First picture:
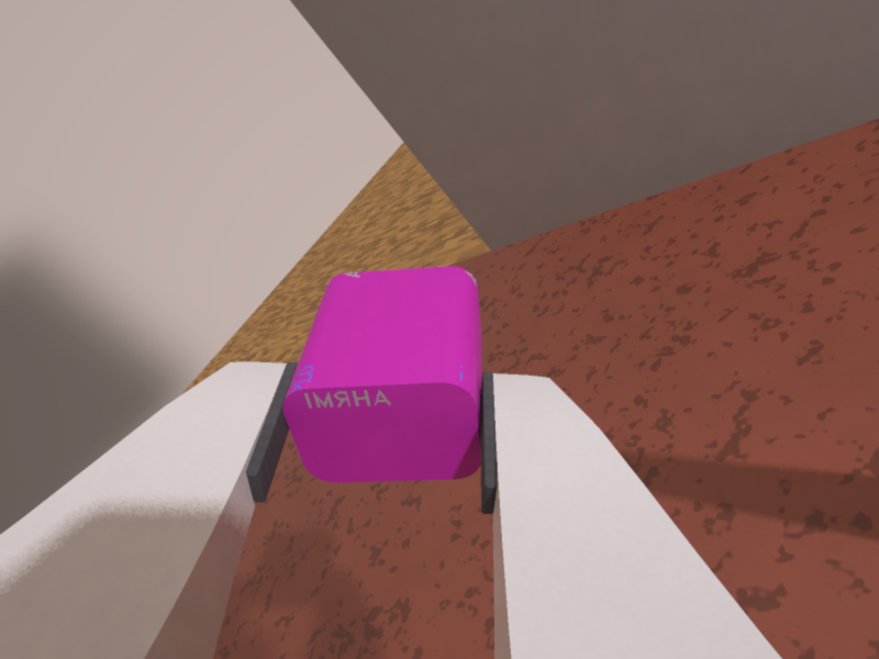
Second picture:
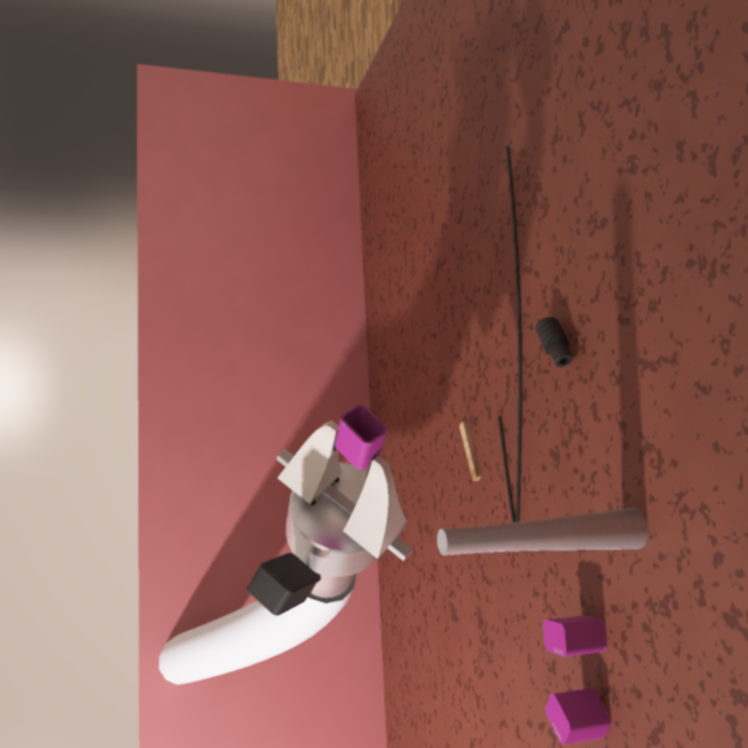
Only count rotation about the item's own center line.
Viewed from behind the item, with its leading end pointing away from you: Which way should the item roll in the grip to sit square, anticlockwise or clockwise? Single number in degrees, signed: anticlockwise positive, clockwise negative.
-8
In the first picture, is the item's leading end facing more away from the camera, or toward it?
away
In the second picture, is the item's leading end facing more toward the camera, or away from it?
toward
